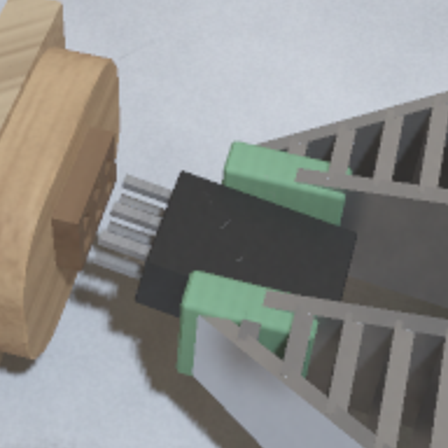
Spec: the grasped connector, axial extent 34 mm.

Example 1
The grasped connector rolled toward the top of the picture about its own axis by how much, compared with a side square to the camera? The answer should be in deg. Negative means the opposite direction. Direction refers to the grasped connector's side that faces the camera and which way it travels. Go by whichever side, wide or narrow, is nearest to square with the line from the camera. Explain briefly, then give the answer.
Across its tip, its midline runs from [95, 250] to [123, 186]
Square to the camera, that would run from [95, 257] to [124, 179]
So it's rolled about 33° toward the top of the picture
So: 33
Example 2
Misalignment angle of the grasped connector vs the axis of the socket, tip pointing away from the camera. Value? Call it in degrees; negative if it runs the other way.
-7
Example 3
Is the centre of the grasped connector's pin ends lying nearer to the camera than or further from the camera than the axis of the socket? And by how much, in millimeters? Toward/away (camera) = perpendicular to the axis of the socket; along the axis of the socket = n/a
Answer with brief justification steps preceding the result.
Tip at [109, 217], socket at [98, 201]
Gap along the axis ≈ 2.8 mm
Pushed straight in, it lands at [90, 213]
Its miss has a component of 4.5 px nearer to the camera
Scale that way ≈ 1.44 px/mm
Offset = 4.5 / 1.44 = 3.1 mm
So: 3.1 mm nearer
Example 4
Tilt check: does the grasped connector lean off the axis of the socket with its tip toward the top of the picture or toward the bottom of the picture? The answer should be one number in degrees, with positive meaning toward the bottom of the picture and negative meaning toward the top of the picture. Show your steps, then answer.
Tip at [109, 217]
30 mm back along its center line: [307, 288]
If it were straight, that would be at [314, 264]
The difference has a component of 25.9 px toward the bottom of the picture
At about 7.2 px/mm, that's 25.9 / 7.2 = 3.6 mm
Its tail end leans asin(3.6 / 30) = 7° that way, so its tip points toward the top of the picture
So: -7
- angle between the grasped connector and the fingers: 8°
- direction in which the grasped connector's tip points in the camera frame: [-0.94, -0.33, 0.03]
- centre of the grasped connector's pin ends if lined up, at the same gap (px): [117, 205]
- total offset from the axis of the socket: 3.7 mm
